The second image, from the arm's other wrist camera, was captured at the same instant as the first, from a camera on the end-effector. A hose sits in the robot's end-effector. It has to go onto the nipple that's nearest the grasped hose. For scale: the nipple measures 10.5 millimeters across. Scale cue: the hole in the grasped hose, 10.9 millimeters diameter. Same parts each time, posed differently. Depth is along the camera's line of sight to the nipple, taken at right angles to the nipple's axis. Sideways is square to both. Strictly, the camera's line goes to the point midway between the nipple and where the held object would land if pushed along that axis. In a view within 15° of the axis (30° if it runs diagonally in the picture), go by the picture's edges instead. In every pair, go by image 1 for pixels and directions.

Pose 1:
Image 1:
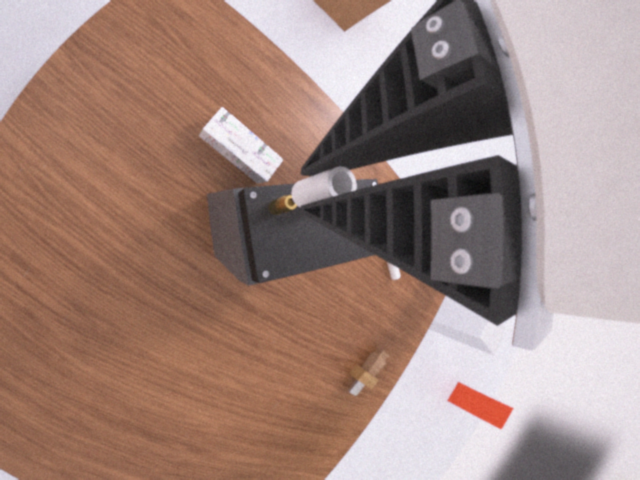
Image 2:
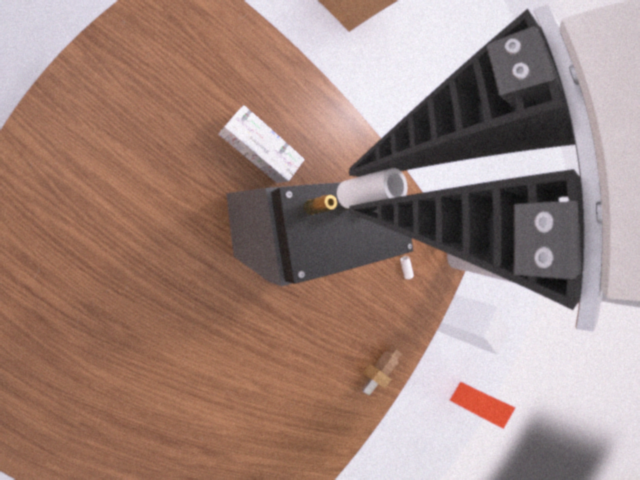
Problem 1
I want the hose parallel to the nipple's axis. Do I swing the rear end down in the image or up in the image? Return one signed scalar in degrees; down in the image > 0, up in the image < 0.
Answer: -2

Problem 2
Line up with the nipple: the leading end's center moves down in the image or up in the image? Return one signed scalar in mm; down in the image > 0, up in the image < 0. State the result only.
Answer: 1.8

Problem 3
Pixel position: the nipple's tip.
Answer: [291, 202]

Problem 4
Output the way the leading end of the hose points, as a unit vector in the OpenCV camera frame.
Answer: [-0.49, 0.00, 0.87]

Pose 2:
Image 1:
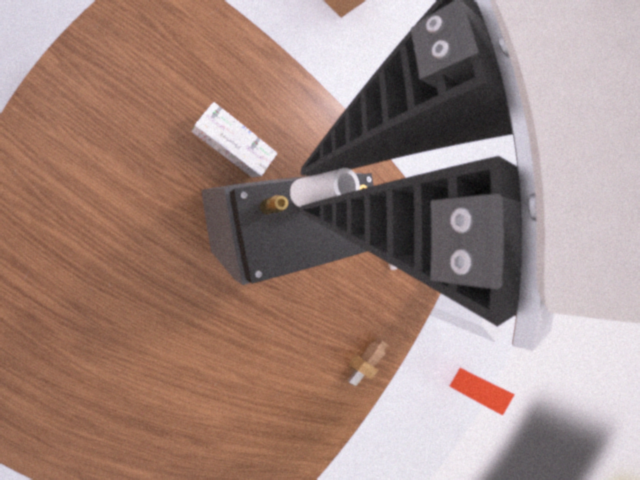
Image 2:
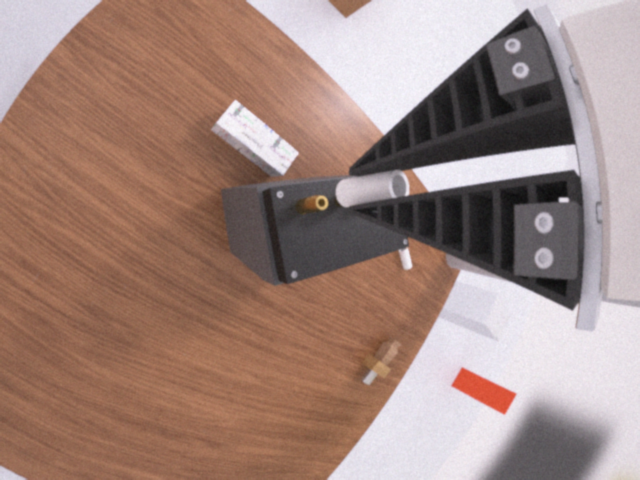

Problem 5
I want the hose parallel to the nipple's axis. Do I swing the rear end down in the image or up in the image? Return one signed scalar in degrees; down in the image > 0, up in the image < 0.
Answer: -3

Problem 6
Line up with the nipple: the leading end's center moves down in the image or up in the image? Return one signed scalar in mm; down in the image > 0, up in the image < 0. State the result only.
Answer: 2.0

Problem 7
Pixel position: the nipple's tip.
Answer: [281, 202]

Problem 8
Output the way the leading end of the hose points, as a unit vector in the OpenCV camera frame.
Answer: [-0.58, -0.02, 0.82]

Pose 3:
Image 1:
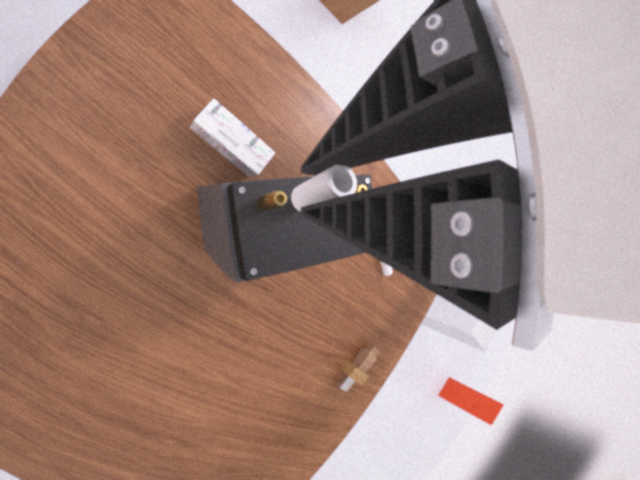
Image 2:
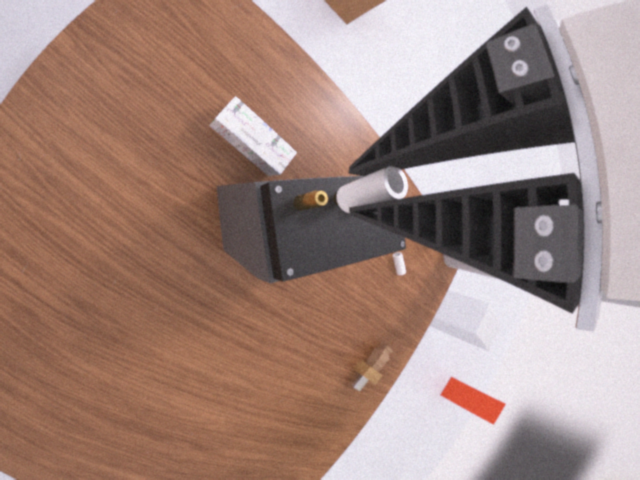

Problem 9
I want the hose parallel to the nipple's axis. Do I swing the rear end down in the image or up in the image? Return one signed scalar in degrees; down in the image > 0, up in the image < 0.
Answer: 6

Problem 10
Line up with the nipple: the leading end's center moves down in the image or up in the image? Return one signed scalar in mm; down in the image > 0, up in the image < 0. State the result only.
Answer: -3.8

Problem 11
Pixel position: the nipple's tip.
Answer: [280, 198]

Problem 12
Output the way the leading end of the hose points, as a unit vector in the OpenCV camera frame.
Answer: [-0.50, 0.11, 0.86]

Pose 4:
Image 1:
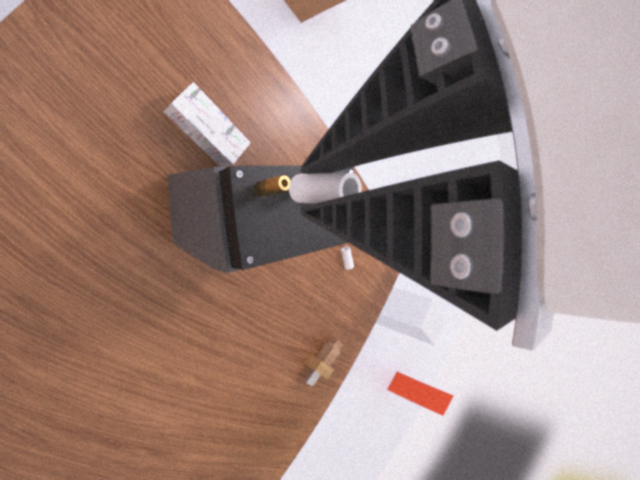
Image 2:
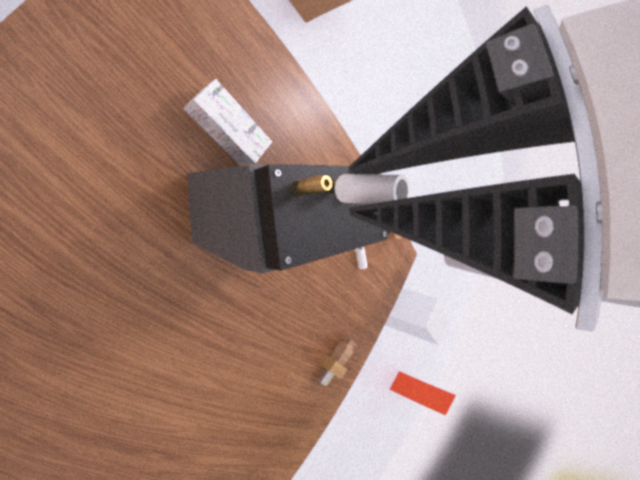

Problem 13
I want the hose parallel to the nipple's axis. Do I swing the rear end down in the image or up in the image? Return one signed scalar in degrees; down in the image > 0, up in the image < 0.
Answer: -8

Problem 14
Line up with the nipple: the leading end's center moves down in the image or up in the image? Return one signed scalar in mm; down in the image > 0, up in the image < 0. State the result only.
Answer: -4.6

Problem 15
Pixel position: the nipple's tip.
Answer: [284, 183]

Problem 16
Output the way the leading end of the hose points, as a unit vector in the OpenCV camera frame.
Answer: [-0.66, -0.14, 0.74]
